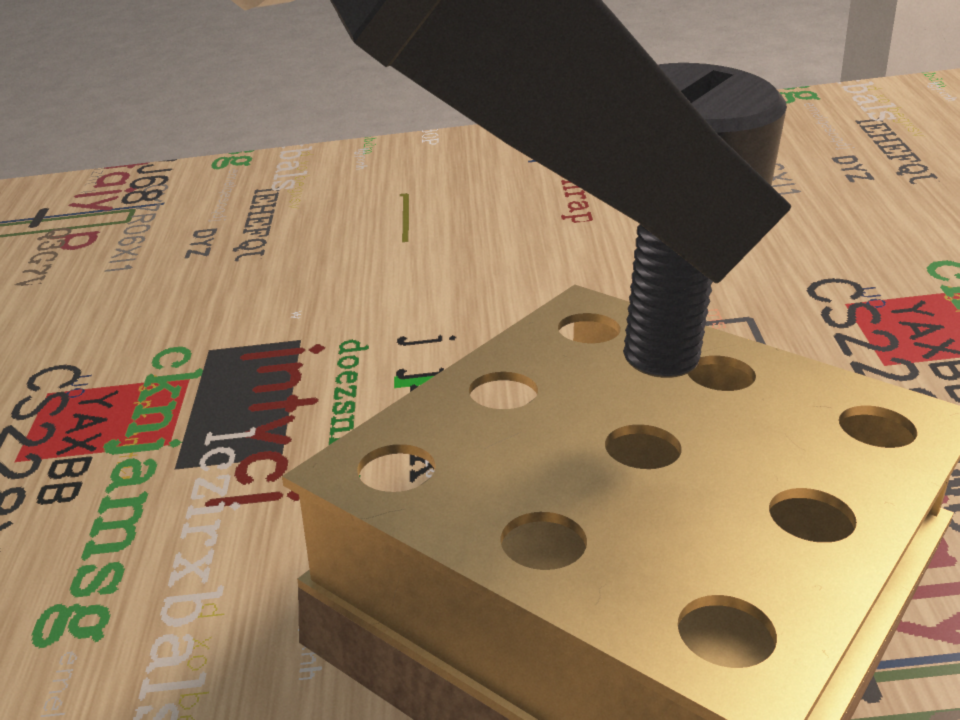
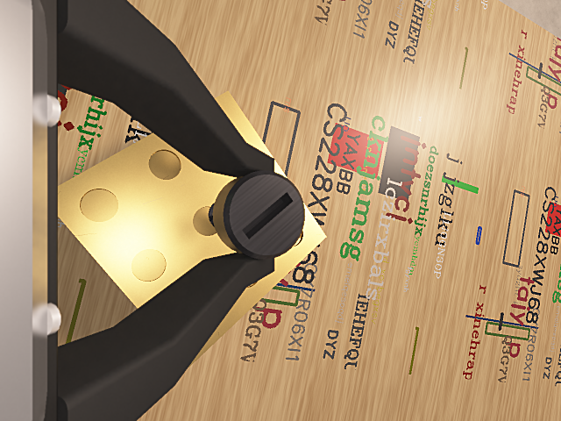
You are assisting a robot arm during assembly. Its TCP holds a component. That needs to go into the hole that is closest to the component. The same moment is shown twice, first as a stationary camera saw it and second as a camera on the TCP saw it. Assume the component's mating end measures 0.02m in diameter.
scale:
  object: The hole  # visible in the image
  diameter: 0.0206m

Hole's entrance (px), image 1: [643, 446]
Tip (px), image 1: [661, 357]
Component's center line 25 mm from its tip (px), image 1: [672, 274]
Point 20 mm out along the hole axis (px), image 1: [648, 383]
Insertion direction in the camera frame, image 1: [0.01, 0.86, 0.51]
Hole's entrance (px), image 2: [207, 221]
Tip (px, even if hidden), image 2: [223, 214]
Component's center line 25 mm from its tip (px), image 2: [235, 214]
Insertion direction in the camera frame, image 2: [-0.43, 0.09, 0.90]
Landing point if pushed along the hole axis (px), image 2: [213, 218]
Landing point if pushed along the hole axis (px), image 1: [653, 439]

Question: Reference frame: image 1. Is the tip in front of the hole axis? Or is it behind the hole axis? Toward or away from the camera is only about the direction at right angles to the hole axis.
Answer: Behind

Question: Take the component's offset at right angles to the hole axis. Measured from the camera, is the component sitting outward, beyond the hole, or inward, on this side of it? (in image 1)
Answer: Outward

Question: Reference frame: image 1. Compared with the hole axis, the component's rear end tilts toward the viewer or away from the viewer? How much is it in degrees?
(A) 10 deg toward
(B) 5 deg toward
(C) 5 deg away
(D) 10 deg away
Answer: B

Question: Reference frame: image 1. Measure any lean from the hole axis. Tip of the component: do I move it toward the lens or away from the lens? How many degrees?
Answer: Toward the lens, 5°

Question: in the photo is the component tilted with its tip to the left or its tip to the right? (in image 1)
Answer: left

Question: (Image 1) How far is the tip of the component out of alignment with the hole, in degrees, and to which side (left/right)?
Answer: 2 degrees, left
